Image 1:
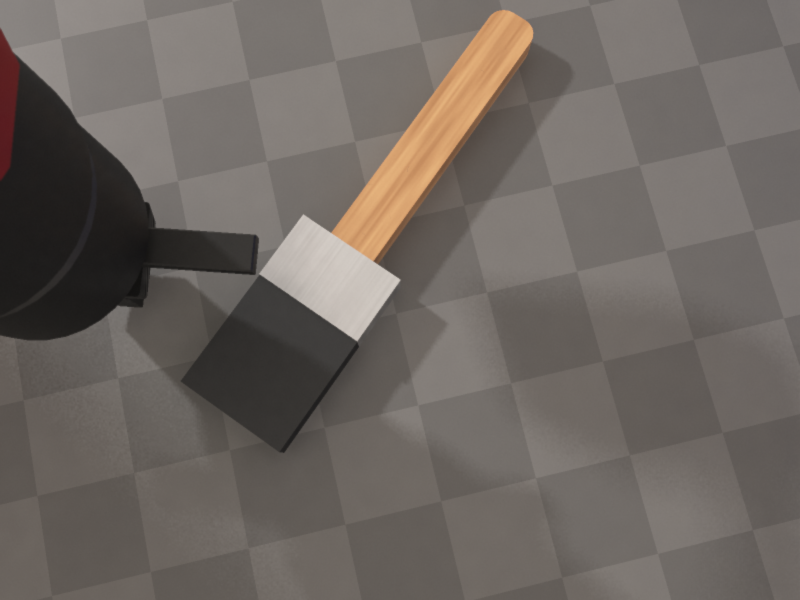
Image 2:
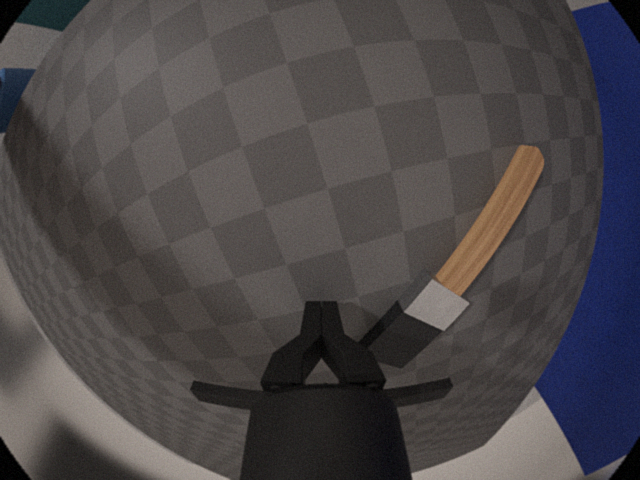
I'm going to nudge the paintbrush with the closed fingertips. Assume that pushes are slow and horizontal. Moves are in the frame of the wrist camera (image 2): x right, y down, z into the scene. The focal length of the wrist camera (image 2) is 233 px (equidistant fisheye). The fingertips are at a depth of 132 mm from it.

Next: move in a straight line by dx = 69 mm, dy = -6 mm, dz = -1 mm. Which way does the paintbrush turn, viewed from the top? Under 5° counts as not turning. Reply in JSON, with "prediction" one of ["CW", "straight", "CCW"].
{"prediction": "CCW"}

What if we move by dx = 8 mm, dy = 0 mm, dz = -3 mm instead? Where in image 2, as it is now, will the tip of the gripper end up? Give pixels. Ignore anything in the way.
[334, 316]

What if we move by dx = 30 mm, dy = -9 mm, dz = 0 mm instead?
[372, 298]

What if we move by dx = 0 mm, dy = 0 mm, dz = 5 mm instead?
[320, 312]

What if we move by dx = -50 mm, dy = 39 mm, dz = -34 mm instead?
[227, 395]
